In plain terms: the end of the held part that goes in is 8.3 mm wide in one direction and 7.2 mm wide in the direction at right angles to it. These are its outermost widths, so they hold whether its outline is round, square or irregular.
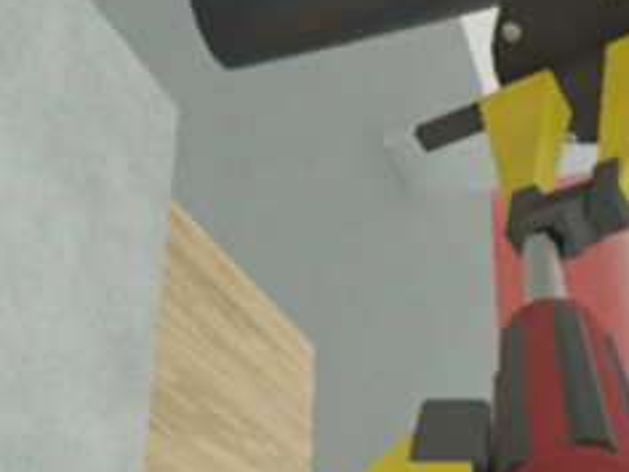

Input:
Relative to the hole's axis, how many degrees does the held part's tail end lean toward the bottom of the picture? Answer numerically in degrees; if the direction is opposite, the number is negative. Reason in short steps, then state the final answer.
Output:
Tip at (538, 248)
50 mm back along its center line: (545, 300)
If it were straight, that would be at (465, 333)
The difference has a component of 38.3 px toward the top of the picture
At about 4.42 px/mm, that's 38.3 / 4.42 = 8.7 mm
Its tail end leans asin(8.7 / 50) = 10° that way, so its tip points toward the bottom of the picture
So: -10
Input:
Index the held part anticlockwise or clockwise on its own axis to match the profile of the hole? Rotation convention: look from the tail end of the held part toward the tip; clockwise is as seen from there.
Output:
anticlockwise
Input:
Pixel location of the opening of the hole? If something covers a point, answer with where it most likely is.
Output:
(549, 241)
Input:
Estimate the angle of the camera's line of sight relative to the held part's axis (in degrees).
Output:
12 degrees
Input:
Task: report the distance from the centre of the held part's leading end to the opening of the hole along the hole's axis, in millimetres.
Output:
3.5 mm
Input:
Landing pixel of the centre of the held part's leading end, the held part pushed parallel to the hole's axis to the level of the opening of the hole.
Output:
(542, 243)
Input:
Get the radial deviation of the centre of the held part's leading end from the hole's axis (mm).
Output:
2.0 mm
